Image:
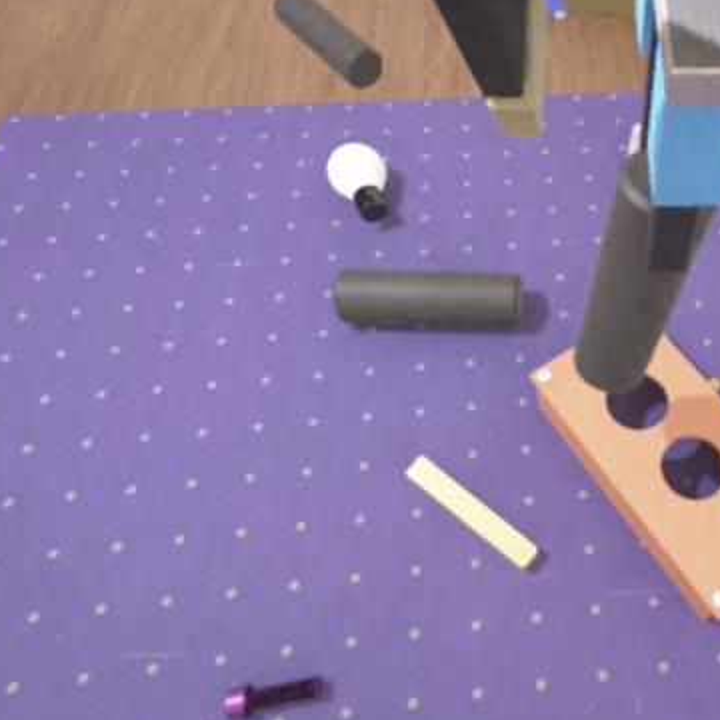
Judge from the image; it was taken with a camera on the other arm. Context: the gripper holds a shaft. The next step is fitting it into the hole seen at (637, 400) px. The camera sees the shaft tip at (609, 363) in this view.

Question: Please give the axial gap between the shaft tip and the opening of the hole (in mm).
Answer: 58 mm

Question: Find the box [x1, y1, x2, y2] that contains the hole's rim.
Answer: [605, 371, 669, 430]

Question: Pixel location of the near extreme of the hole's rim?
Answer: (633, 430)

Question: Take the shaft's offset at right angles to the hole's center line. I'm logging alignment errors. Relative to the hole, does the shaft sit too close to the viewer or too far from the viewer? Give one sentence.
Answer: It sits too close to the viewer.

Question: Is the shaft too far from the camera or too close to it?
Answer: Too close to the camera, by 14 mm.

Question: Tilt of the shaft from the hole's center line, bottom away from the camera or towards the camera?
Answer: Towards

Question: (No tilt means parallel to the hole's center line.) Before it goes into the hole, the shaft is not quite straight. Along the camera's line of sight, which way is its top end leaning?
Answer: Away from the camera

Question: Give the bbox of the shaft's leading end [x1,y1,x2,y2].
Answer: [577, 336, 641, 391]

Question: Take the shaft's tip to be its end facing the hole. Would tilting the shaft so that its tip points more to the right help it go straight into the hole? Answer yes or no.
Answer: yes

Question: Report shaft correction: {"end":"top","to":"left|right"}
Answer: {"end":"top","to":"left"}

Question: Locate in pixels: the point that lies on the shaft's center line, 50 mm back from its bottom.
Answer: (635, 285)

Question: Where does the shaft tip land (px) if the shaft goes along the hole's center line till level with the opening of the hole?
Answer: (603, 421)

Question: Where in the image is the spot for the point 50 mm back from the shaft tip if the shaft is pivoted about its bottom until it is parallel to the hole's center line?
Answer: (617, 291)

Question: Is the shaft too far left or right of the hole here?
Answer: left
